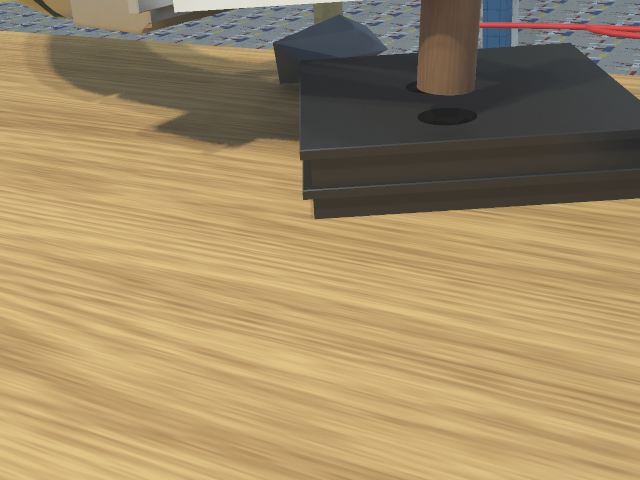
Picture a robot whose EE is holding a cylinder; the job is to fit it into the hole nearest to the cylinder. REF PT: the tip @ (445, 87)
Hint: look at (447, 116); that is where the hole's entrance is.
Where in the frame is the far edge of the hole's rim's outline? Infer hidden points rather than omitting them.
(447, 107)
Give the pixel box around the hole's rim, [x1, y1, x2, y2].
[417, 107, 477, 125]
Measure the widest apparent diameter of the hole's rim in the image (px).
60 px
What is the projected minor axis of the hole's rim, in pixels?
18 px
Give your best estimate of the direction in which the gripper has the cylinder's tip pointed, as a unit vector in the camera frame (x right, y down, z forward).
[-0.01, 0.91, 0.42]
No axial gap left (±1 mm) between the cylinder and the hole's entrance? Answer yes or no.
no
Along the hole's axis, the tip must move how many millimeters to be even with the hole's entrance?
9.7 mm
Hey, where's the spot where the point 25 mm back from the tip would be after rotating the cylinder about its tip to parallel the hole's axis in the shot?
(445, 19)
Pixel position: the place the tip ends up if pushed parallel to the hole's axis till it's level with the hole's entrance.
(445, 113)
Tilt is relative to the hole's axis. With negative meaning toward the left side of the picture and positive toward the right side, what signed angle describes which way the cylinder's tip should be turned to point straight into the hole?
+4°
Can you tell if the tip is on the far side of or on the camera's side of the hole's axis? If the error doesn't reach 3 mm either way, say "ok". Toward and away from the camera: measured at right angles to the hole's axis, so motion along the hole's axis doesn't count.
far side
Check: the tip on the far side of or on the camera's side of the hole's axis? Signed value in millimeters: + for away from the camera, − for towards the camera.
4.2
